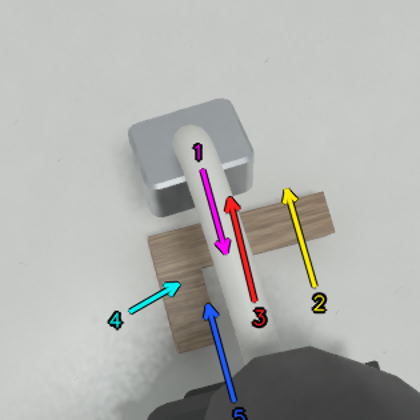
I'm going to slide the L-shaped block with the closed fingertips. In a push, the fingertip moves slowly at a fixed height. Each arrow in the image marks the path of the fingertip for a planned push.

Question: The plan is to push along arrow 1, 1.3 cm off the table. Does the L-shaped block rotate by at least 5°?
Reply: No
